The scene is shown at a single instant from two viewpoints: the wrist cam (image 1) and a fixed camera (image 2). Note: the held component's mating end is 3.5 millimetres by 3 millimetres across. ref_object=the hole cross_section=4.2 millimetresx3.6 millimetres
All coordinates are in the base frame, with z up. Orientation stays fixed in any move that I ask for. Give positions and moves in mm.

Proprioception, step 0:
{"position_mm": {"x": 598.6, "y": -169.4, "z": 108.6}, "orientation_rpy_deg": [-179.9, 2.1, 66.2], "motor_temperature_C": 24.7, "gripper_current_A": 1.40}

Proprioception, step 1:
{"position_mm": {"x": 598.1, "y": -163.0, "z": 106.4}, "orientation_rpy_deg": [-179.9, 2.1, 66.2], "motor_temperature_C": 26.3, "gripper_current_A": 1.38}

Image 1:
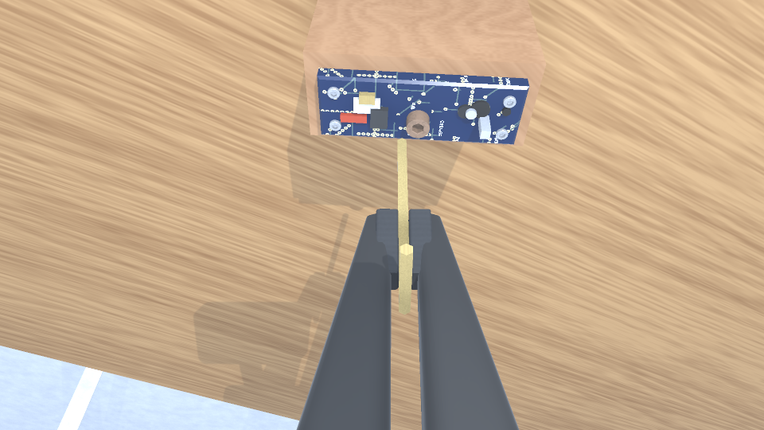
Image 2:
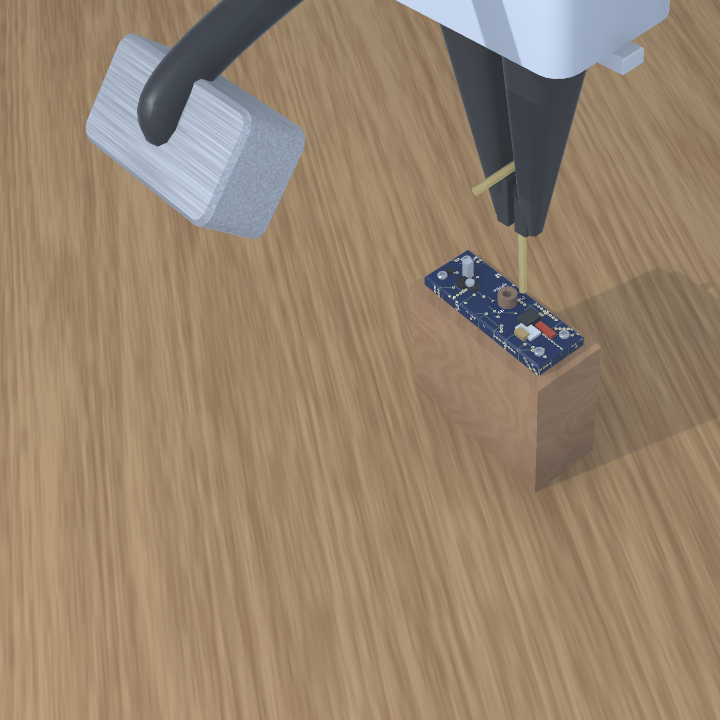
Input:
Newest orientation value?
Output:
[-179.9, 2.1, 66.2]

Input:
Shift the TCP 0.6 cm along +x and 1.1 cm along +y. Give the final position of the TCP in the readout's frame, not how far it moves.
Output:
{"x": 604.1, "y": -152.0, "z": 106.4}

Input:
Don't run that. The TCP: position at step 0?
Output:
{"x": 598.6, "y": -169.4, "z": 108.6}
